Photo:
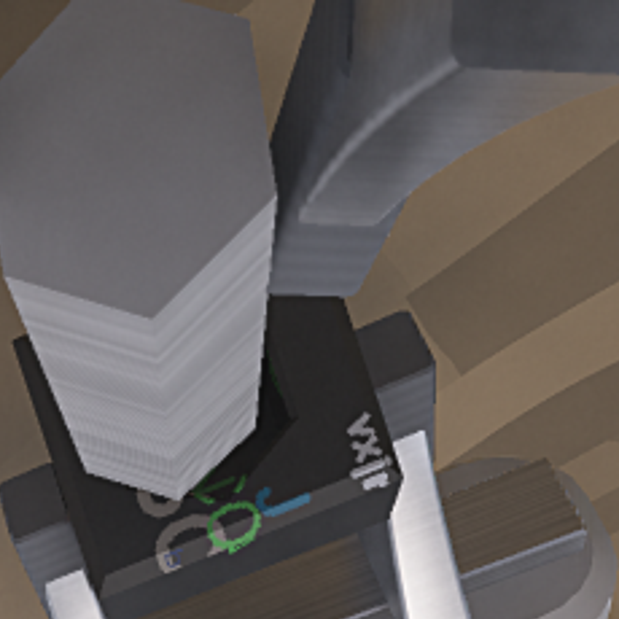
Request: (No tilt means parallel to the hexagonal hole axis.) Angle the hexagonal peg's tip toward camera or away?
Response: toward
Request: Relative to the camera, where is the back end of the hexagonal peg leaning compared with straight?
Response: Toward the camera
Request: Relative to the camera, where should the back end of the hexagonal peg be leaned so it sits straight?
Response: Away from the camera
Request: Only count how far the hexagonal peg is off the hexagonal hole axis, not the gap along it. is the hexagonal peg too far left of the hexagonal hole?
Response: yes
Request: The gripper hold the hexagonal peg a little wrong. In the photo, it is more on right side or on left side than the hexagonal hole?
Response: Left side
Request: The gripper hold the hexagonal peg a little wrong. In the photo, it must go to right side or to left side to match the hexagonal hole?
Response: Right side
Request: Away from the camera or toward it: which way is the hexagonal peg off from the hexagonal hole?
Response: toward
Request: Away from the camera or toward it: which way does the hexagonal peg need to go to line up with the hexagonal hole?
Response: away
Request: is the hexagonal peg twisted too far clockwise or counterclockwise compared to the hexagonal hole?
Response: clockwise
